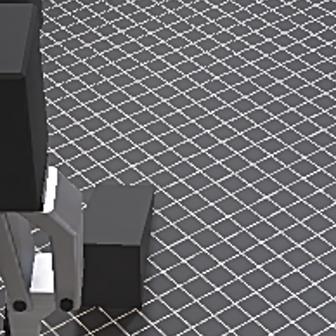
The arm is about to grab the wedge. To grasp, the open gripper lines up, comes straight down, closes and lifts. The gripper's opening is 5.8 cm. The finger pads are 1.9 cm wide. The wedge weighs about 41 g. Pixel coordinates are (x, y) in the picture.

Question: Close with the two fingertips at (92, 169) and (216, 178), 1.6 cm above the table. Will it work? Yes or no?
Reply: No
